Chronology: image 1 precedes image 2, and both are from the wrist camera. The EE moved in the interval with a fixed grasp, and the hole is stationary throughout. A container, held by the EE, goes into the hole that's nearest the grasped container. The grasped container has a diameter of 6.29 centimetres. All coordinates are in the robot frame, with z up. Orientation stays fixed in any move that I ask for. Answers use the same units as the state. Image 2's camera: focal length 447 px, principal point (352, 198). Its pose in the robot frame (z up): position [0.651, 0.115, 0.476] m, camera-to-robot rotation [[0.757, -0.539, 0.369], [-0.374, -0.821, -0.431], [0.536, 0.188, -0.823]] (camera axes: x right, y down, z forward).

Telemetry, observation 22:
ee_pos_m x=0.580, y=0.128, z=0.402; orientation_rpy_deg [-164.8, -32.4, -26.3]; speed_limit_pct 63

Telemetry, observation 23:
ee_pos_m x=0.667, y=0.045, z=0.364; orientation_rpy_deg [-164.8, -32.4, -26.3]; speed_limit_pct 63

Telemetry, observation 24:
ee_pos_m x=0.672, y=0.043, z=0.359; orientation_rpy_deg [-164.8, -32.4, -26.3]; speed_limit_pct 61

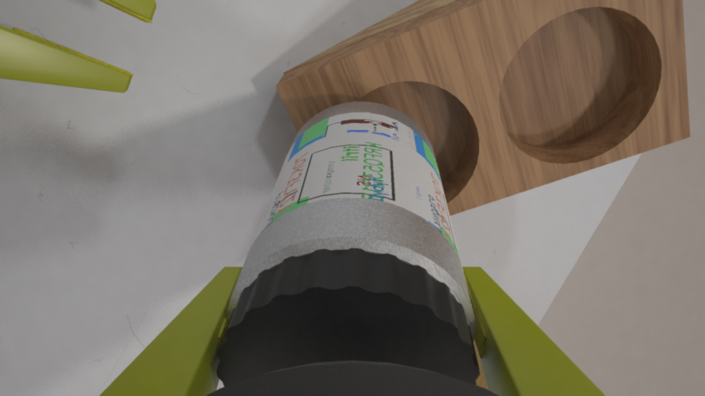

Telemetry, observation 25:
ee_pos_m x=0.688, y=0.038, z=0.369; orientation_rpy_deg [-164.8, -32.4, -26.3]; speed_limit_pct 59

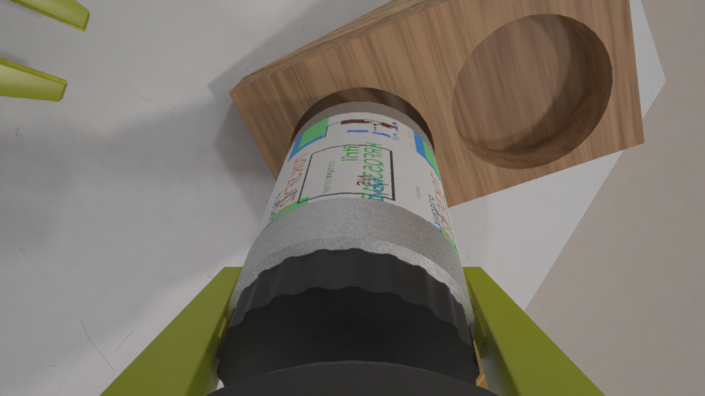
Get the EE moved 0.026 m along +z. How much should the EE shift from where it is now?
x=0.000, y=0.000, z=0.026
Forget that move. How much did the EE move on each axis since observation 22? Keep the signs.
x=0.108, y=-0.090, z=-0.033
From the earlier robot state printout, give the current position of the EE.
x=0.688, y=0.038, z=0.369
